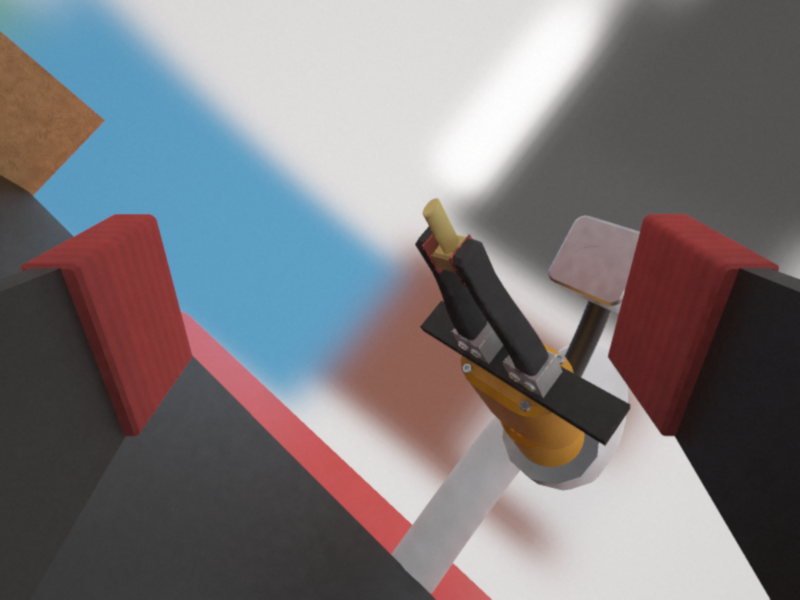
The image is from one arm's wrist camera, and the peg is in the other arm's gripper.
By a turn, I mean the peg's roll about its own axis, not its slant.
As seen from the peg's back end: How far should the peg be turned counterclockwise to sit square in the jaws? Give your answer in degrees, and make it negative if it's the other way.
8.6
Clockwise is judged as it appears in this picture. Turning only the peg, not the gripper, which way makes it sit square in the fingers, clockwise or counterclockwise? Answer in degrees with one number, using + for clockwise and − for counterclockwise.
8.6
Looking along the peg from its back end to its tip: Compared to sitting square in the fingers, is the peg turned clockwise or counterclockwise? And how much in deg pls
Clockwise, 8.6°
